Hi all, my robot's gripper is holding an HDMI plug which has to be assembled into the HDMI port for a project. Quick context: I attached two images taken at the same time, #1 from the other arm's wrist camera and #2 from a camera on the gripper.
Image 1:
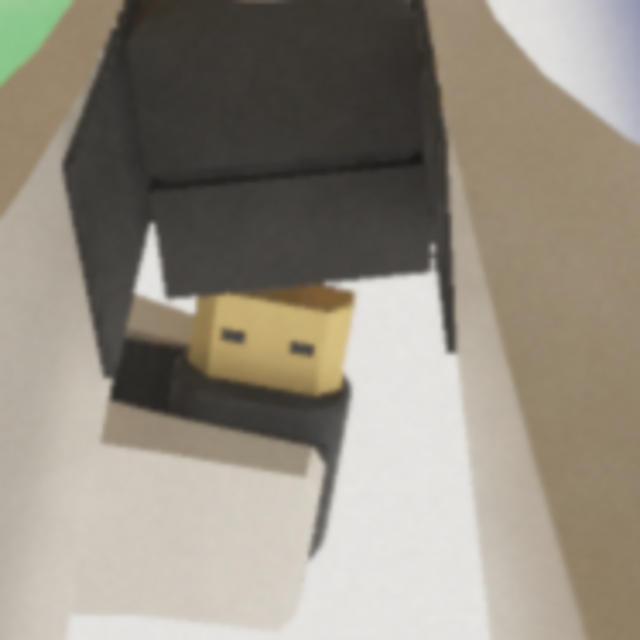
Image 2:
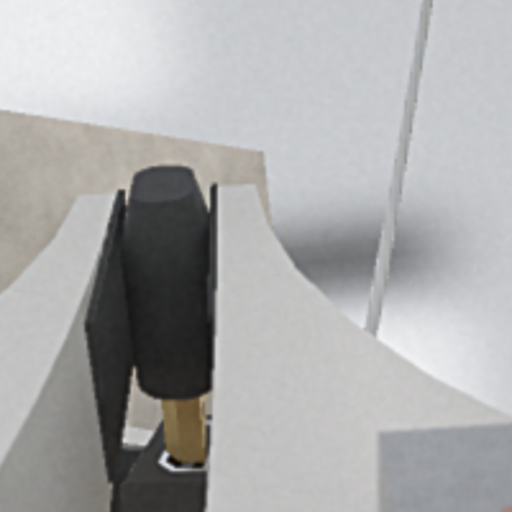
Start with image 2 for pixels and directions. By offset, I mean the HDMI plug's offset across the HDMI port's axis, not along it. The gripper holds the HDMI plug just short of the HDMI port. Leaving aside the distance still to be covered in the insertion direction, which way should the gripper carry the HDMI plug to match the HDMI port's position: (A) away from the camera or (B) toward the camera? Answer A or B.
A

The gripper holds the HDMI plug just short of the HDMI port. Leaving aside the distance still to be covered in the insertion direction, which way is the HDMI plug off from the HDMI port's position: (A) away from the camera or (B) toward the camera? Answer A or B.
B

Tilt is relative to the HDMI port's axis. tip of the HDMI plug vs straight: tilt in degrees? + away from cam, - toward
+13.8°

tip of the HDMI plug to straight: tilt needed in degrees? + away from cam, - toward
-13.8°

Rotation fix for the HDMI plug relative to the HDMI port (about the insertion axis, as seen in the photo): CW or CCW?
CW

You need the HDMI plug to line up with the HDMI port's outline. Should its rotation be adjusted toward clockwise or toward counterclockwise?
It should be adjusted toward clockwise.
